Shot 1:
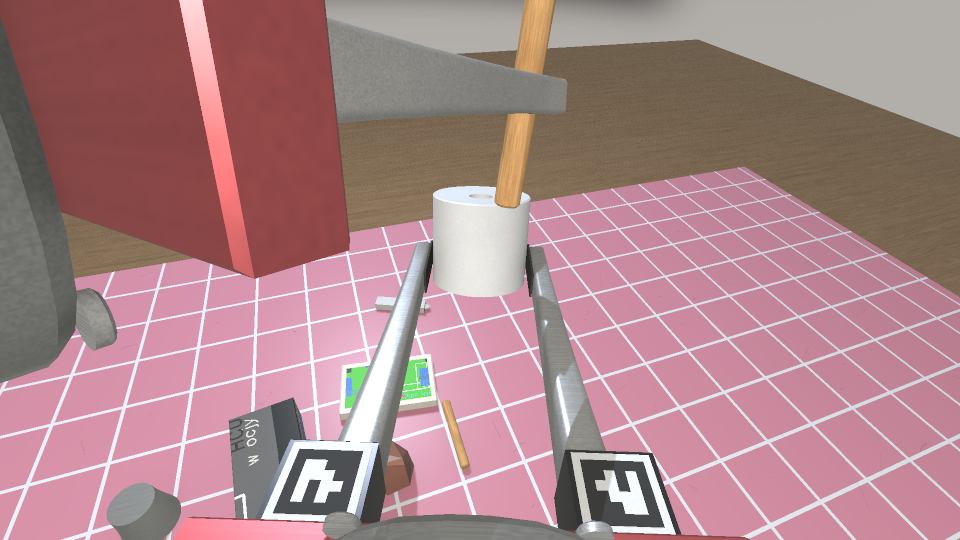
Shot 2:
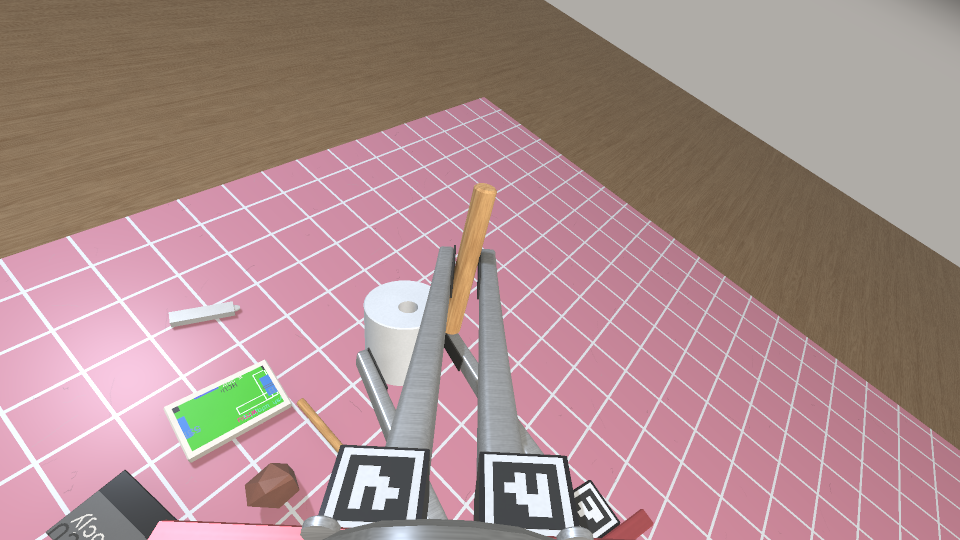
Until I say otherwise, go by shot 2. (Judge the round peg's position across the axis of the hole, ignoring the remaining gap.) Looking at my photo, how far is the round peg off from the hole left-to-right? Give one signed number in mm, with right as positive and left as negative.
+17.8 mm
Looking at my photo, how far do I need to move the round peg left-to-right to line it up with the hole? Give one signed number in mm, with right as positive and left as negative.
-17.8 mm
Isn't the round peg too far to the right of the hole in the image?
Yes
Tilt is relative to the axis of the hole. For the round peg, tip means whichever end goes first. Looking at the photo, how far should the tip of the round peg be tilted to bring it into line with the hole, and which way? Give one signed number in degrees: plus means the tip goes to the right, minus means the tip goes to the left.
6°
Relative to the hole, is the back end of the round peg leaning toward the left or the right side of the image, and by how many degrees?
Toward the right side, 6 degrees
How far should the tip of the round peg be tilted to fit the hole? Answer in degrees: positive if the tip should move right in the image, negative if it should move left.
+6°
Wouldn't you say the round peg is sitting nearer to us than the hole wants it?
Yes
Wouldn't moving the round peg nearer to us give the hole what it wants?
No
